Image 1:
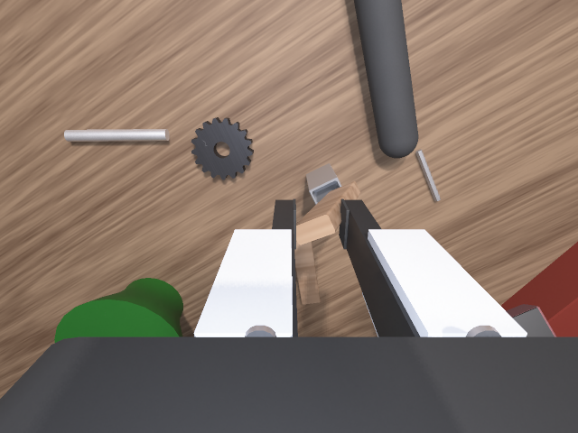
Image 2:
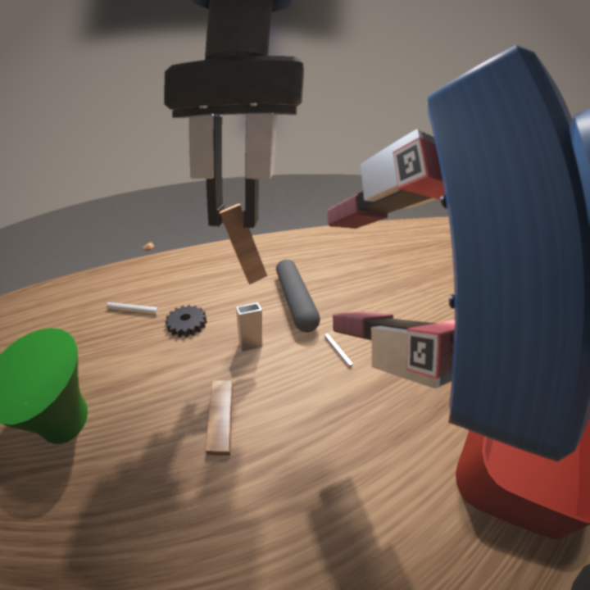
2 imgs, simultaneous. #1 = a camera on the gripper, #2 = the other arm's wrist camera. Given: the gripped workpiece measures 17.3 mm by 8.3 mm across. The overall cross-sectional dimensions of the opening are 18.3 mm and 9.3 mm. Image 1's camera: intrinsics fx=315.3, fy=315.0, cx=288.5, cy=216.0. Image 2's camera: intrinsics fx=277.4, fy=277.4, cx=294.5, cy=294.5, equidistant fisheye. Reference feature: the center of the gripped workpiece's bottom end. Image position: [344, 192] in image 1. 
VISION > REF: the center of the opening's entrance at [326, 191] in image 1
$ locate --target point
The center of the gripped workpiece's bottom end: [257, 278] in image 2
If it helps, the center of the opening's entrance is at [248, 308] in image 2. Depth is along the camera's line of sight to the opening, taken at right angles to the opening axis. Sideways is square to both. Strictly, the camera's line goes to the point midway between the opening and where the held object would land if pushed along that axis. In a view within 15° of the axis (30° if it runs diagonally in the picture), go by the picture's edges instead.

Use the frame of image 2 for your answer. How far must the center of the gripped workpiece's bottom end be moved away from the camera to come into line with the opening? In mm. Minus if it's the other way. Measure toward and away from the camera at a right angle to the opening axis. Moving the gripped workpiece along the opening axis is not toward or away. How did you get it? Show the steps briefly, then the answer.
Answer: Image 2: leading end at [257, 278], opening at [248, 308]
Image 1: leading end at [344, 192], opening at [326, 191]
Let g be the gap along the axis, d the offset away from image 2's camera, and s the offset to the right in image 2
s ≈ 8.3 mm
In image 2 it looks 24.6 mm out along the axis: 0.8 g + 0.6 d - 0.01 s = 24.6
In image 1 it looks 4.2 mm out along the axis: 0.31 g - 0.93 d + 0.19 s = 4.2
Solving: g = 26.4 mm, d = 6.0 mm
Answer: -6.0

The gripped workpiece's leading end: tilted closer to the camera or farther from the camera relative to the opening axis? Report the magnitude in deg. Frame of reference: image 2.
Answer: Closer, 7°

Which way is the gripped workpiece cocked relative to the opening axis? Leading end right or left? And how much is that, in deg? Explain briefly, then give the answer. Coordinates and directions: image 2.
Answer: Leading end at [257, 278]
50 mm back along its center line: [235, 225]
If it were straight, that would be at [257, 222]
The difference has a component of 21.8 px left
At about 1.28 px/mm, that's 21.8 / 1.28 = 17.0 mm
Its rear end leans asin(17.0 / 50) = 20° that way, so its leading end points right
Answer: Right, 20°

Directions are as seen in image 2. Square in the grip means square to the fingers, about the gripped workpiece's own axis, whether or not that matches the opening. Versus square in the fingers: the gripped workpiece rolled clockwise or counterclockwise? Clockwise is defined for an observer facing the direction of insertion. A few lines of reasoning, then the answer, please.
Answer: Across its leading end, its midline runs from [248, 283] to [266, 274]
Square in the fingers, that would run from [248, 281] to [267, 276]
So it's rolled about 28° counterclockwise
Answer: Counterclockwise

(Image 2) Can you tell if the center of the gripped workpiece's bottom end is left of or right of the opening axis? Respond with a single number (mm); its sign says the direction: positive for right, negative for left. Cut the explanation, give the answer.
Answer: +8.3

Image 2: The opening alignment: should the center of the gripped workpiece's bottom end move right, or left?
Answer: Left

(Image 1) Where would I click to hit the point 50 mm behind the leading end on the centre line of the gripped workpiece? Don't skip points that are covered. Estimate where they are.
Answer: [322, 219]

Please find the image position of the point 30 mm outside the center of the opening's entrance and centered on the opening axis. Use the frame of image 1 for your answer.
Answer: [332, 207]

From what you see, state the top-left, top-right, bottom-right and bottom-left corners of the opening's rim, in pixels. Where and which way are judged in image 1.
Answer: [311, 191], [336, 179], [342, 192], [317, 203]

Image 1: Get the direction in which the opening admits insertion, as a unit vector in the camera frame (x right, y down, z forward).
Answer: [0.00, -0.37, 0.93]

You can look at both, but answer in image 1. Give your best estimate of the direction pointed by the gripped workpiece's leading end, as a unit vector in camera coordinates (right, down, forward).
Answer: [0.35, -0.30, 0.89]

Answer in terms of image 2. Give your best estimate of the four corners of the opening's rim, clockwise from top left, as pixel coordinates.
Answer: [237, 307], [257, 303], [260, 309], [240, 313]

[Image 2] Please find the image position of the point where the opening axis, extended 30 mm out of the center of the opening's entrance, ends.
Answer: [247, 279]

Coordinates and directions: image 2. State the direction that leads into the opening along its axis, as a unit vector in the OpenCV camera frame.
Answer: [-0.06, 0.83, 0.55]

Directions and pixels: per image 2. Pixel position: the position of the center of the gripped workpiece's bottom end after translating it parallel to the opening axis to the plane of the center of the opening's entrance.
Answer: [258, 304]

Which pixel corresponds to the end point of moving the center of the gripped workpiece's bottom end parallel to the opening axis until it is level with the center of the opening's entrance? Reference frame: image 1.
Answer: [337, 181]
